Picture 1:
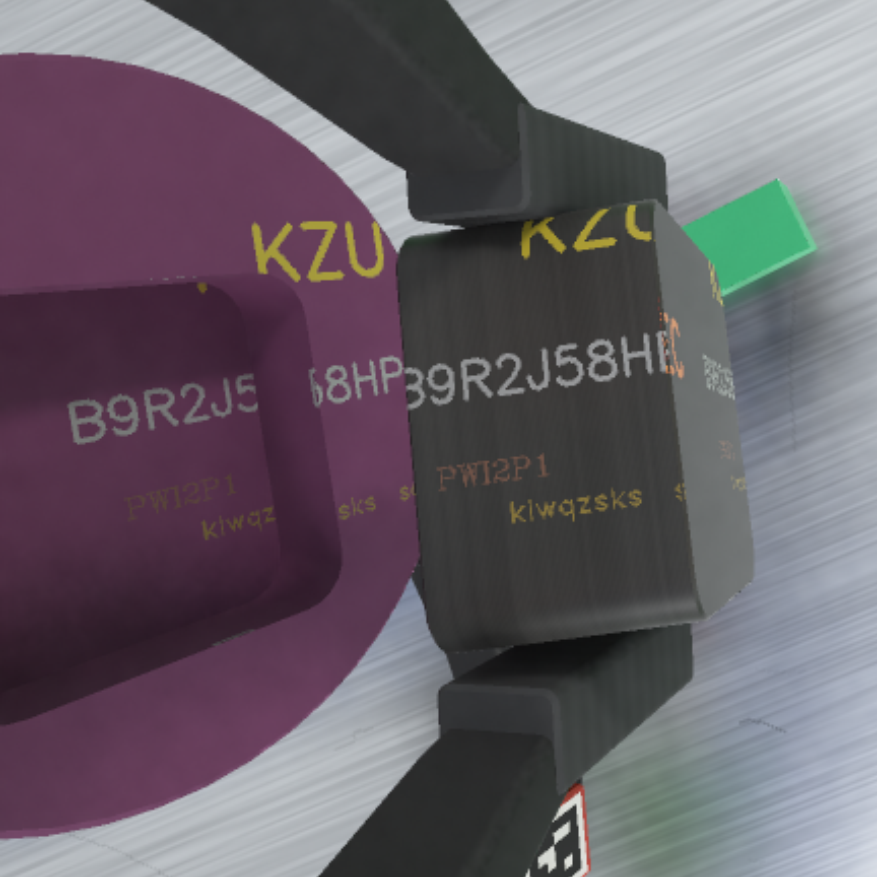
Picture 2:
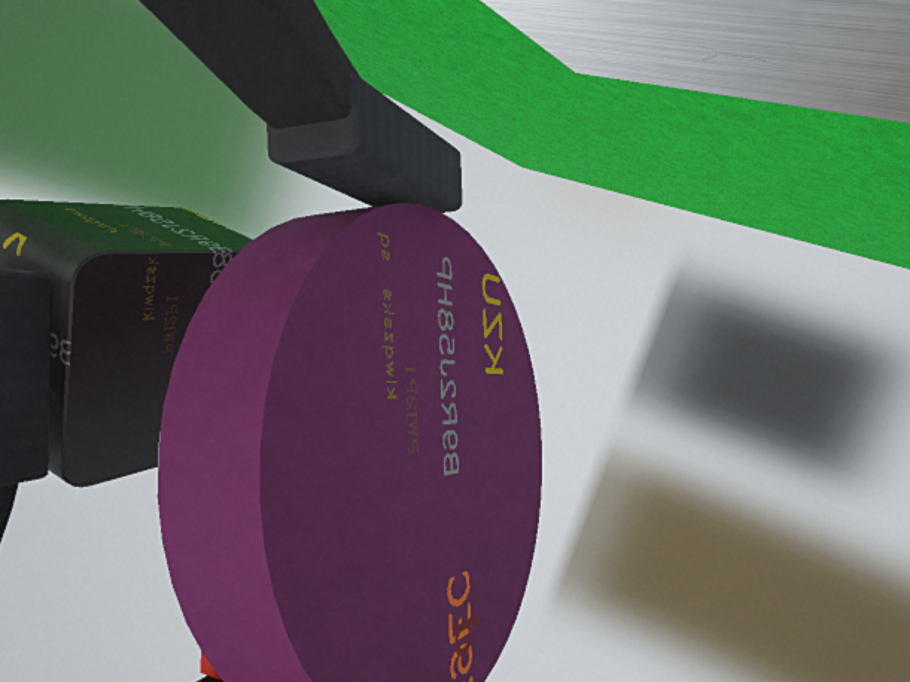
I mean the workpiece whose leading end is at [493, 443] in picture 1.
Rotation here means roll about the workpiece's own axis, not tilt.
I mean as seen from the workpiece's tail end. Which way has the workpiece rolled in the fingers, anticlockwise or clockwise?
Clockwise
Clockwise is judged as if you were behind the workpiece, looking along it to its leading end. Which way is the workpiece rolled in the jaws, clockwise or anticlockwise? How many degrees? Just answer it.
Clockwise, 8.0°
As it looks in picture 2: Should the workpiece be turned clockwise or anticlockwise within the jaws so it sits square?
Clockwise
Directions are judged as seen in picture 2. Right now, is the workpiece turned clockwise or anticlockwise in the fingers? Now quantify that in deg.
Anticlockwise, 8.0°
